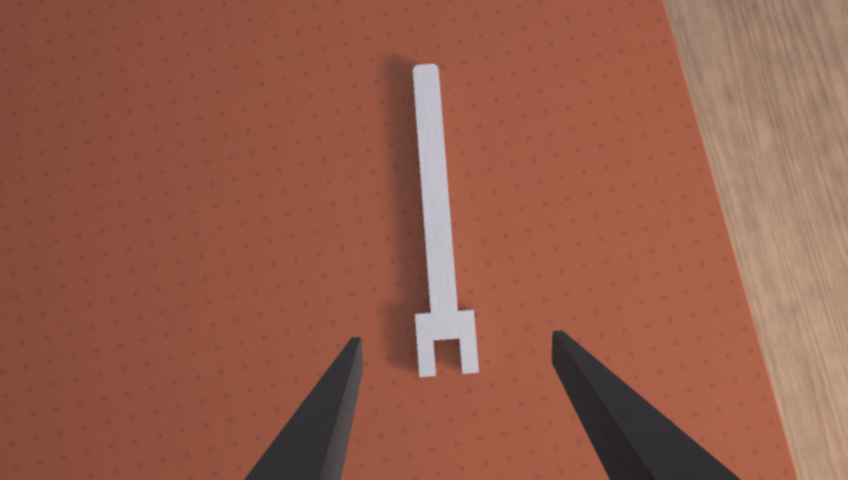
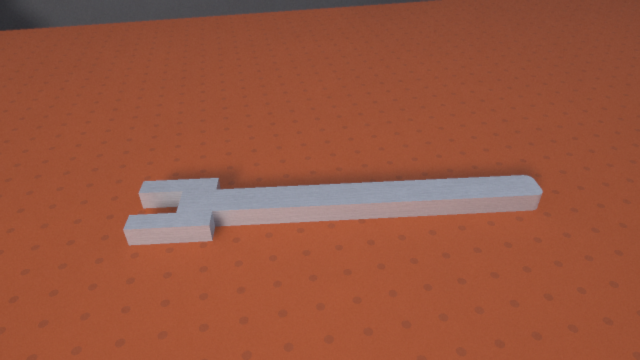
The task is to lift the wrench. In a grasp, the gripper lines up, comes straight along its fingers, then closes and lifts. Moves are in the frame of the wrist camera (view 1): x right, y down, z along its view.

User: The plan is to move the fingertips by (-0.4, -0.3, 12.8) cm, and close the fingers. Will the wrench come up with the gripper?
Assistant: Yes.

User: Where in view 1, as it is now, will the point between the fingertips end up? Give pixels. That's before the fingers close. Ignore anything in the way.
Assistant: (435, 293)

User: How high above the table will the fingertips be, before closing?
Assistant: 0.6 cm

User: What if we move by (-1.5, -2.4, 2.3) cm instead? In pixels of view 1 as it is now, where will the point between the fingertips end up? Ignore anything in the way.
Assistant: (413, 269)

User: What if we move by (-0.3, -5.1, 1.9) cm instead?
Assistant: (444, 194)
